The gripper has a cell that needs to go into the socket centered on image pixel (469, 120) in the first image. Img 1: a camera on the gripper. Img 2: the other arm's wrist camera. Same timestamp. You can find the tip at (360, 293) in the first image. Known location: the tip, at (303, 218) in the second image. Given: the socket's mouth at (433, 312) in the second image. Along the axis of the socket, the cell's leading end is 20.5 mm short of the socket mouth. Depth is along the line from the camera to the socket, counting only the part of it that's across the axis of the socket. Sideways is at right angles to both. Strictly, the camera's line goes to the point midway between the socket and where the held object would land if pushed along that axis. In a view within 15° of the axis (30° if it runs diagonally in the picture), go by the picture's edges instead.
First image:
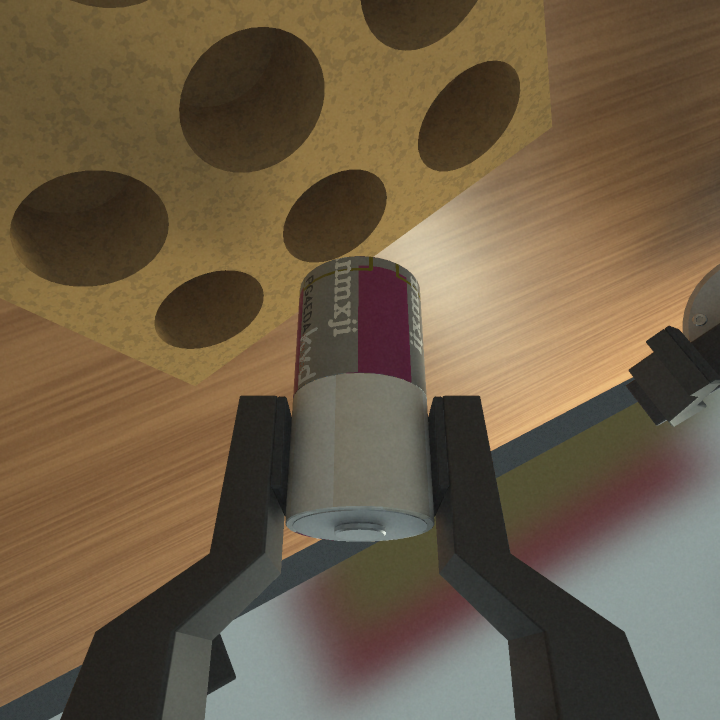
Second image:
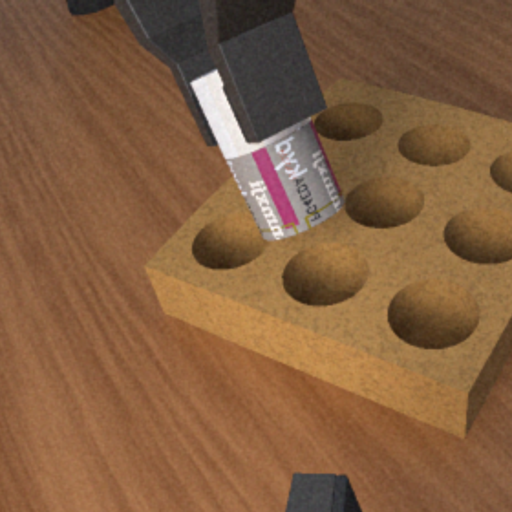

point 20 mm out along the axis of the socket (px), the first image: (522, 174)
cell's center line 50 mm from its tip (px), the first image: (360, 527)
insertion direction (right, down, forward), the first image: [-0.47, -0.76, 0.45]
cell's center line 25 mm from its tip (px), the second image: (269, 141)
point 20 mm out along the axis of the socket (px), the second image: (433, 264)
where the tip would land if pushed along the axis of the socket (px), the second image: (312, 267)
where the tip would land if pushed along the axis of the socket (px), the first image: (318, 230)
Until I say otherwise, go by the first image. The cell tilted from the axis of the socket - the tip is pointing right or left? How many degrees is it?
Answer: right, 25 degrees
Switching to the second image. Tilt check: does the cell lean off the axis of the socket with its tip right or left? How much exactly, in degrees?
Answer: right, 16 degrees
